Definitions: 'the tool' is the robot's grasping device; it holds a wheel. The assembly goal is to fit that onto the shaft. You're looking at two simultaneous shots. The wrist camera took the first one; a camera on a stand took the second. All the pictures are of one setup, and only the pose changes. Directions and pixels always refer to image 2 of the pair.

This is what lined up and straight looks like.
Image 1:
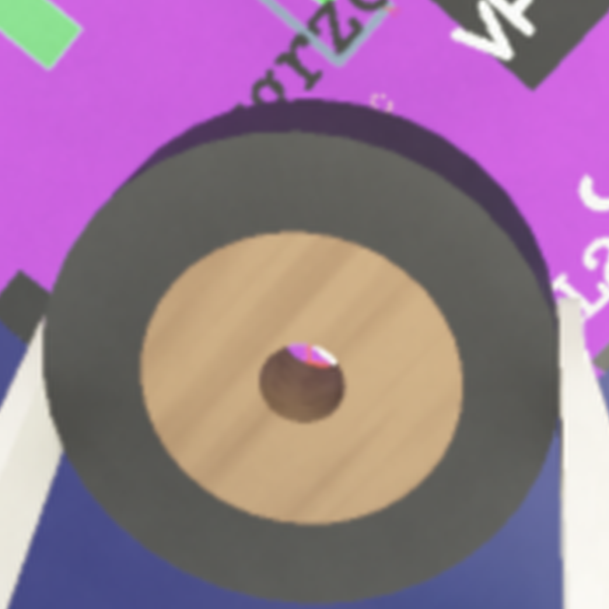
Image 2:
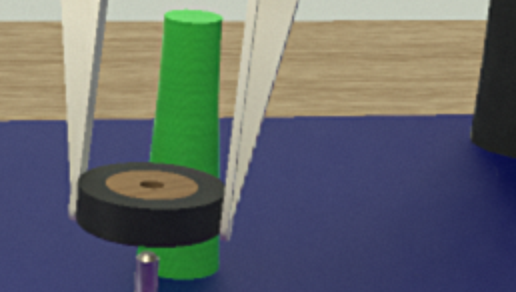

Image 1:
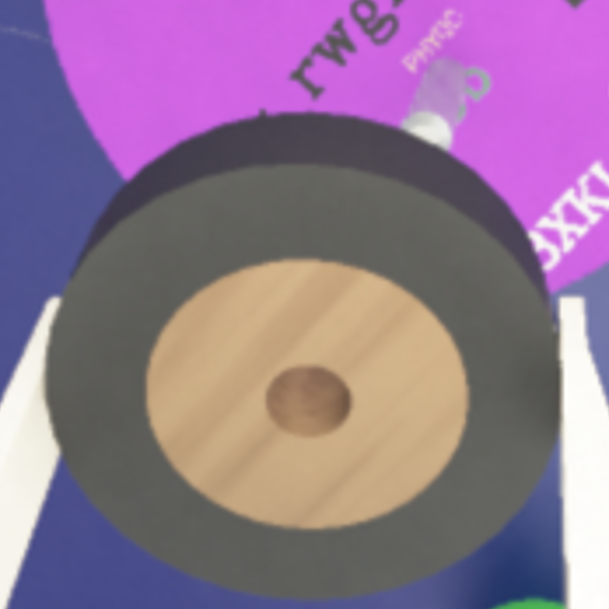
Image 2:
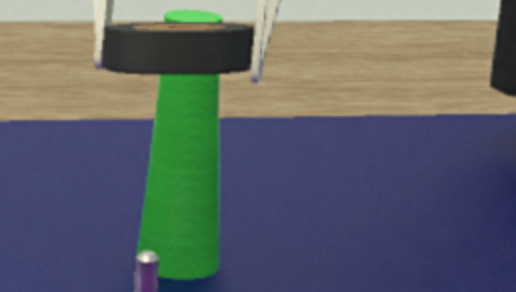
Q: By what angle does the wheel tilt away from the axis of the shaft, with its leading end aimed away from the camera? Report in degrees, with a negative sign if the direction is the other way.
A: -9
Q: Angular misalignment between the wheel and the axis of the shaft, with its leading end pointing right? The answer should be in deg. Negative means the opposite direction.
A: 3
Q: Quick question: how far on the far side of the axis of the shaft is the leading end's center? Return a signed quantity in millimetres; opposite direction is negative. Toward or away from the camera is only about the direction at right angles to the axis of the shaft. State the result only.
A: 3.7
